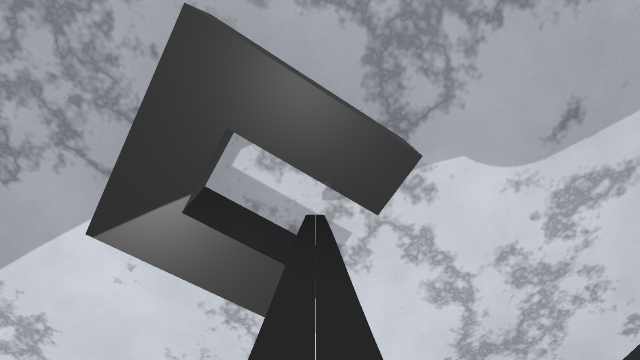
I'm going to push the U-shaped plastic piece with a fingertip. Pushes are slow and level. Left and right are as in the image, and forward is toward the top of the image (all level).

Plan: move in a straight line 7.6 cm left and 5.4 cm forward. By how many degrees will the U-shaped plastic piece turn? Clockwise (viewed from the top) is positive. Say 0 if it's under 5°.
0

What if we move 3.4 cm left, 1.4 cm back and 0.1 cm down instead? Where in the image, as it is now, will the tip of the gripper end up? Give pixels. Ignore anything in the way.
[241, 245]

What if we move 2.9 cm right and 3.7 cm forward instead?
[384, 137]

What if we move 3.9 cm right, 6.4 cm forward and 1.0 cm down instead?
[409, 67]

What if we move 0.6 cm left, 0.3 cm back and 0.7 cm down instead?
[301, 215]
